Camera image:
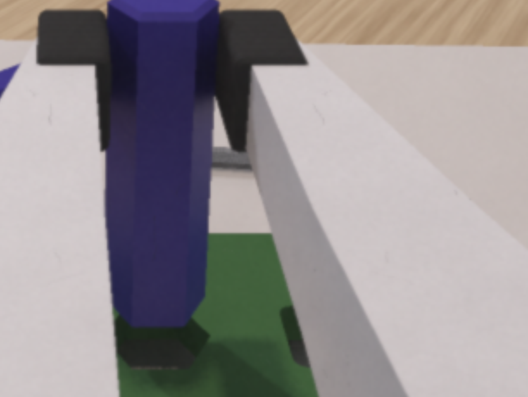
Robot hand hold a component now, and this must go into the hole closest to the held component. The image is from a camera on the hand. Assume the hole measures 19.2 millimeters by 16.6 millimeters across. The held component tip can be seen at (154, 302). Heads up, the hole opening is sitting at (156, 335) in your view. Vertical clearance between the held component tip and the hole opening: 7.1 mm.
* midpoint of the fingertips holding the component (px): (160, 52)
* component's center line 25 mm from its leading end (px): (158, 176)
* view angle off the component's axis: 52°
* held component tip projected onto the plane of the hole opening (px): (153, 335)

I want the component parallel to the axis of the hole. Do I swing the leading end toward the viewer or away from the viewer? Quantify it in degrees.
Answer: 0°

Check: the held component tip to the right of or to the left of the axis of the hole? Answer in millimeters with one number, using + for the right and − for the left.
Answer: -1

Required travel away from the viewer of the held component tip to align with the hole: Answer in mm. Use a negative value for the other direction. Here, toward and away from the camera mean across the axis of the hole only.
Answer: 0
